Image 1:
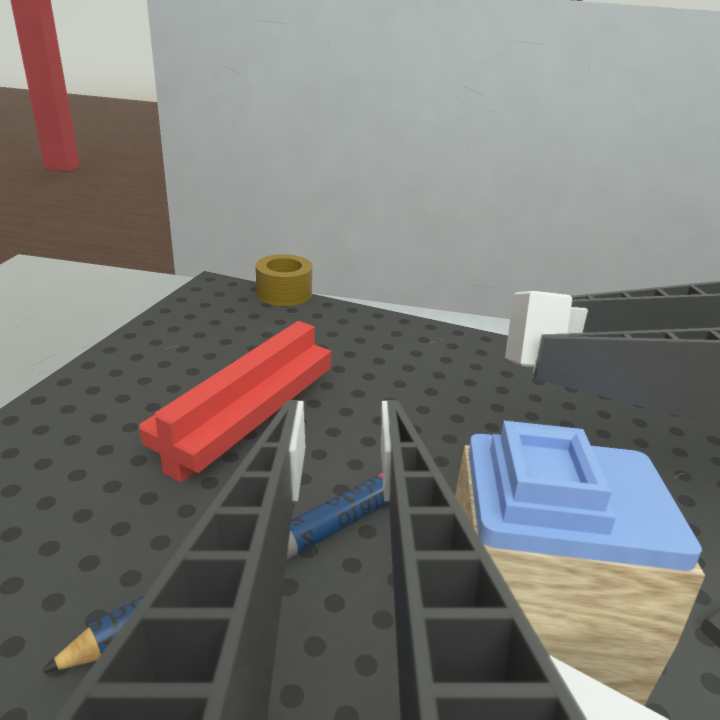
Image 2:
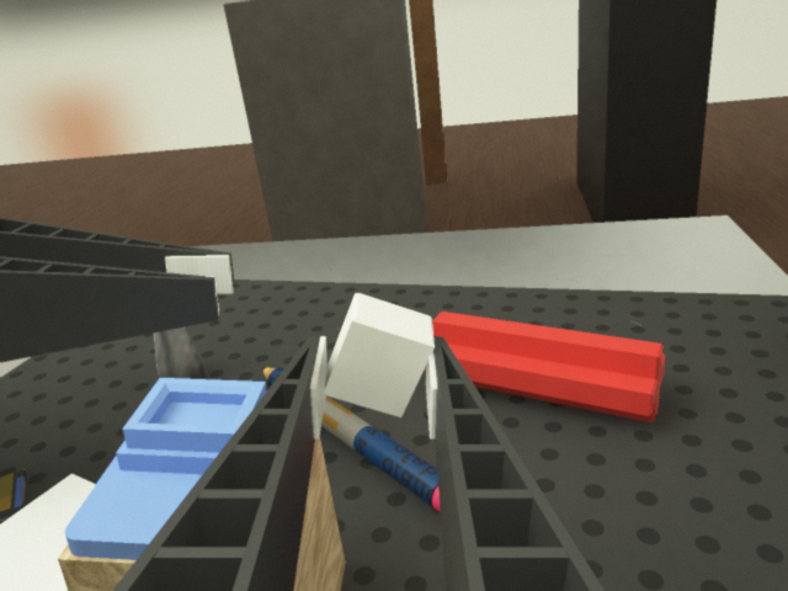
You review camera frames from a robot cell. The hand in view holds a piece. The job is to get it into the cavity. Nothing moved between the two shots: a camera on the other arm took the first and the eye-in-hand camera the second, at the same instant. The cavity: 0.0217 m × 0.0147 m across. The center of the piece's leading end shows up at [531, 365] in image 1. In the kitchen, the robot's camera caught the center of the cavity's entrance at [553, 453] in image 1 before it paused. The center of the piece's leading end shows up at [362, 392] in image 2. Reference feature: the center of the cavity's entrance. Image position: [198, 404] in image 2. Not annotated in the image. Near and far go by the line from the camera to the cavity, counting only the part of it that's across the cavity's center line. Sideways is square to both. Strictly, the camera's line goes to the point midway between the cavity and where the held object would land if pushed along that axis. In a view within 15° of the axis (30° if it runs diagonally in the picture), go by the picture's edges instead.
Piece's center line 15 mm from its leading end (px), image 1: [538, 319]
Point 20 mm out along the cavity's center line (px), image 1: [568, 388]
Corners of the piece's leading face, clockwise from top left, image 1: [507, 360], [540, 364], [558, 369], [522, 365]
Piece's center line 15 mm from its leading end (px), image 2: [382, 345]
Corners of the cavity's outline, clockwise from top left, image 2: [168, 386], [246, 389], [230, 423], [146, 419]
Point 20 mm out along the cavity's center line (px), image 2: [187, 337]
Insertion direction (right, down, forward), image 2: [0.00, 0.90, 0.43]
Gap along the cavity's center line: 6 mm
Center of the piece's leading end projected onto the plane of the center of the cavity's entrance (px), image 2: [363, 411]
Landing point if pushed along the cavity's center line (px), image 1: [528, 380]
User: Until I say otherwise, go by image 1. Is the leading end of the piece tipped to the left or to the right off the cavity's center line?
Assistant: Right
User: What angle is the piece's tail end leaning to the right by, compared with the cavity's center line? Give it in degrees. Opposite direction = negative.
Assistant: -5
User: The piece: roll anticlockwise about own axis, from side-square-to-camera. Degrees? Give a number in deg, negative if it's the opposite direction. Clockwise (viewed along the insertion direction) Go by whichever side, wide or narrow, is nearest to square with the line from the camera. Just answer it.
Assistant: 17
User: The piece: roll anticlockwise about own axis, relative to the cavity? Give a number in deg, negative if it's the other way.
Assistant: 4
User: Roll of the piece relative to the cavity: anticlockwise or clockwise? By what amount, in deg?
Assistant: 4 degrees anticlockwise
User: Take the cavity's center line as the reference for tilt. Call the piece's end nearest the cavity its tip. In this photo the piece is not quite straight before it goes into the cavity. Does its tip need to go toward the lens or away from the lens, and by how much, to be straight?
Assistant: Away from the lens, 20°
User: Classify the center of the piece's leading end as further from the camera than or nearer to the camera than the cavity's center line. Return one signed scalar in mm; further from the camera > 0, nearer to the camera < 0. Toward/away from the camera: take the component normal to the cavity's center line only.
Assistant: 42
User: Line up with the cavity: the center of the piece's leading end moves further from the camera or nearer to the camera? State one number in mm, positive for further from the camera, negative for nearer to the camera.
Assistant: -42
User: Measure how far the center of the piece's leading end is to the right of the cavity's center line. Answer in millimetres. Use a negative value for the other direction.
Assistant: -11
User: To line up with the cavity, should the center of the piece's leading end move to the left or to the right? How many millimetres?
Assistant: 11 mm right
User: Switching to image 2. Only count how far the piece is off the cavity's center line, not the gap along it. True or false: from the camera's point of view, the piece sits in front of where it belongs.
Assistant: True
